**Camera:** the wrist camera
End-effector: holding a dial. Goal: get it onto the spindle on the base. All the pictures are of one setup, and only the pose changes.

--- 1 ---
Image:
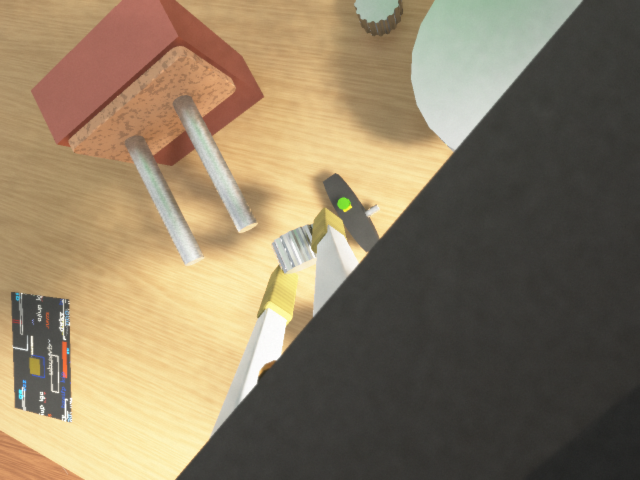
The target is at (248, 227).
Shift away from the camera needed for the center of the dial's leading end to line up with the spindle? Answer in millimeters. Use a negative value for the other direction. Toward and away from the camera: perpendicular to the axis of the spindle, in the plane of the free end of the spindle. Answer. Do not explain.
+4.8

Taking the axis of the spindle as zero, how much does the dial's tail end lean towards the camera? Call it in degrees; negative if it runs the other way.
+4

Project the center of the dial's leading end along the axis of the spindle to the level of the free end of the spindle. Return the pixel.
(280, 208)

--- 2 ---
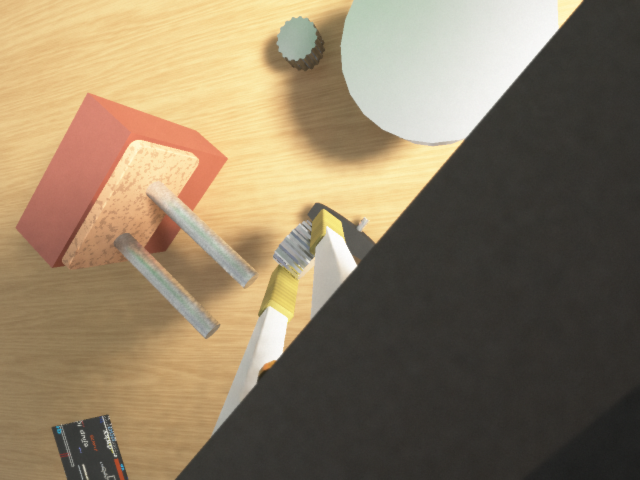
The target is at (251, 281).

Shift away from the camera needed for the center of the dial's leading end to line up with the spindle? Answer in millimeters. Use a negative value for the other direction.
+9.4

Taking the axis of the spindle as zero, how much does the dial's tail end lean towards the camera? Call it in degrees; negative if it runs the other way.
-3

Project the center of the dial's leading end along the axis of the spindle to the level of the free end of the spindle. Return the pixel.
(286, 235)

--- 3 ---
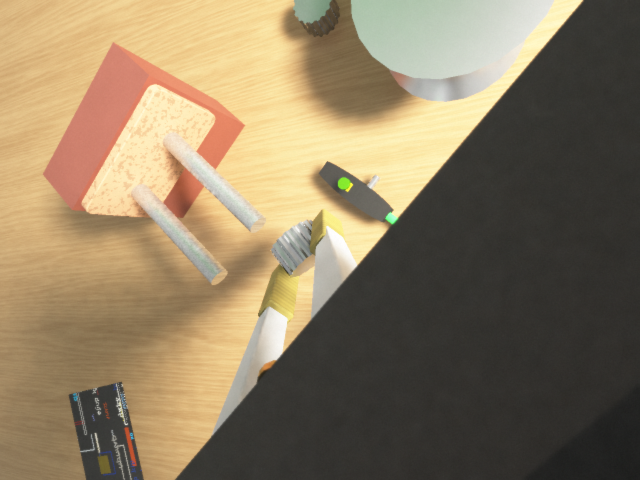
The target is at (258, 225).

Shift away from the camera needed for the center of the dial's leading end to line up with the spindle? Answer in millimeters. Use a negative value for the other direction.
+2.6

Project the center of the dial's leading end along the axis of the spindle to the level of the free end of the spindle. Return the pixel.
(266, 212)

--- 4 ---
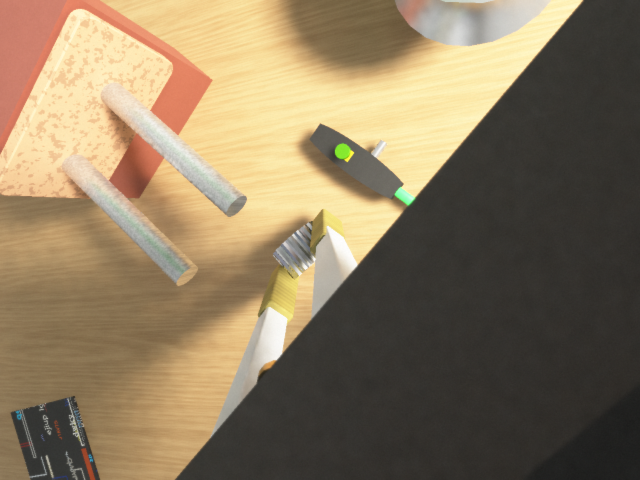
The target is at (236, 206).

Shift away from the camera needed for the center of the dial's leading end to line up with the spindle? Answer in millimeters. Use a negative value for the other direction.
-31.7

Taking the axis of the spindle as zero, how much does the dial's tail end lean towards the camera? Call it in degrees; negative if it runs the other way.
-8

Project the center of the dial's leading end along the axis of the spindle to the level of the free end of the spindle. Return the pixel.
(269, 217)

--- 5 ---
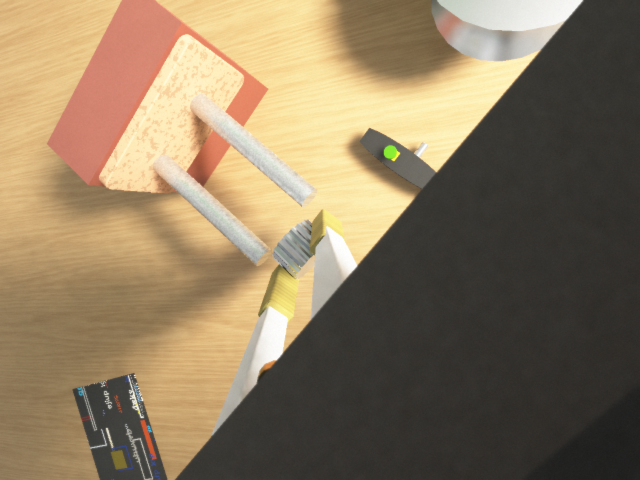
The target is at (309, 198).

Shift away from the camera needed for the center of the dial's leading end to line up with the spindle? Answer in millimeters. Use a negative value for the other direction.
-9.2

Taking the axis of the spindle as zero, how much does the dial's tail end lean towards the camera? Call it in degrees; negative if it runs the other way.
+1

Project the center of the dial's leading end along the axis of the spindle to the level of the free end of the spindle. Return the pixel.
(286, 234)

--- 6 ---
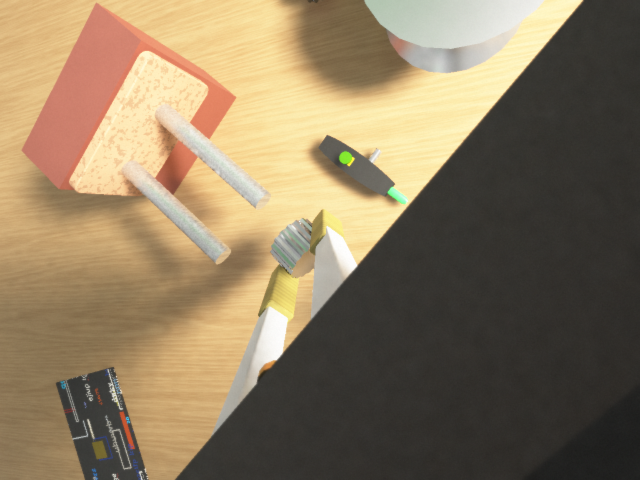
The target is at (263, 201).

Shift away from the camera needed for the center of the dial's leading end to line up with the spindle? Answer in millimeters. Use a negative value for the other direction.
-2.4

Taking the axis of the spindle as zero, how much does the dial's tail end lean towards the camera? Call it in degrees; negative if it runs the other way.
+11

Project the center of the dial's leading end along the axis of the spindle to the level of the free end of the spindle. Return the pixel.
(259, 209)

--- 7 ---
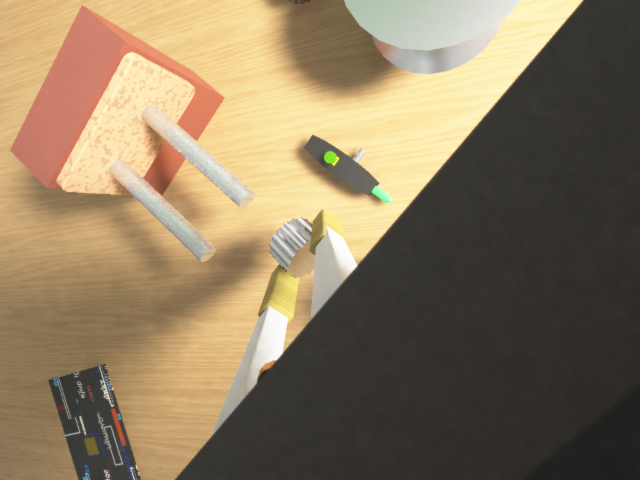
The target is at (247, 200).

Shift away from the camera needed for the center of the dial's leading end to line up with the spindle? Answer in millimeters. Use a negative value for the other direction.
-1.8

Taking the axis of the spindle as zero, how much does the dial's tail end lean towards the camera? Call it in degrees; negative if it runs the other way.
+20

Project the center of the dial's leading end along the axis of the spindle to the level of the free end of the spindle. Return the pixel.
(249, 201)
